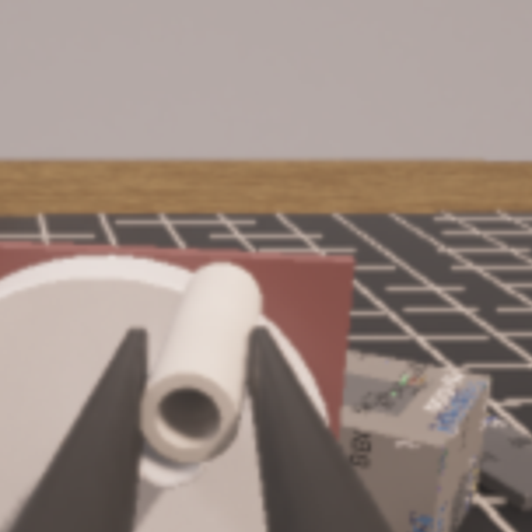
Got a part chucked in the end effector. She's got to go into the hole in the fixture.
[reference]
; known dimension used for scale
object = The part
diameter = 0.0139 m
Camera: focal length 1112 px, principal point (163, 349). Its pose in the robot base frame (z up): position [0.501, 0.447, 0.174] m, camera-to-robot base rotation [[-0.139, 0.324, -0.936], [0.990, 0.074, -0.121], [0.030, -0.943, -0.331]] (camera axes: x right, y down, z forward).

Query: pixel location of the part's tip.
(221, 301)

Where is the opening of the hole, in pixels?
(168, 450)

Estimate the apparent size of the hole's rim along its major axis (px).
71

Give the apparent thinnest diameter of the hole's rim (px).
64

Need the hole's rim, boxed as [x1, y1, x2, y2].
[133, 417, 203, 482]

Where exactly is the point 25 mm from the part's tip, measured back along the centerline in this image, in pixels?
(208, 348)

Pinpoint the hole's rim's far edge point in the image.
(166, 482)

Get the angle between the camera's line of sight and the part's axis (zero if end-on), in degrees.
18

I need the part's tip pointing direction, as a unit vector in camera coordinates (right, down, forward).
[0.13, -0.34, 0.93]

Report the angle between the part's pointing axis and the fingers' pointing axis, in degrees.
6

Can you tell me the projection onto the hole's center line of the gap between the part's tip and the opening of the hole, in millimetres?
11.7

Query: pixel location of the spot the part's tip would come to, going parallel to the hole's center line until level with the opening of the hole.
(222, 283)

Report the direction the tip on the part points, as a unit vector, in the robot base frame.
[-1.00, -0.01, 0.01]

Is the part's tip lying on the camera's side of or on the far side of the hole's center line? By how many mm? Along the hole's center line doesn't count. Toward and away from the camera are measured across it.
35.1 mm to the camera's side

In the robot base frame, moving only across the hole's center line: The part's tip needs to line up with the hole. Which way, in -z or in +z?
-z

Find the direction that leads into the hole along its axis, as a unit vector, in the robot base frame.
[-1.00, -0.08, 0.00]

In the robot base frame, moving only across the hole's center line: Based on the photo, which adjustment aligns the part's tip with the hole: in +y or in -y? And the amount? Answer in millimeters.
8.9 mm -y

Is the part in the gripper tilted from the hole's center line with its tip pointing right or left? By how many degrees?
5° right

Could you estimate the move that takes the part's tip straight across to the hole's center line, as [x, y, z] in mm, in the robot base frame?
[0.8, -8.9, -34.8]
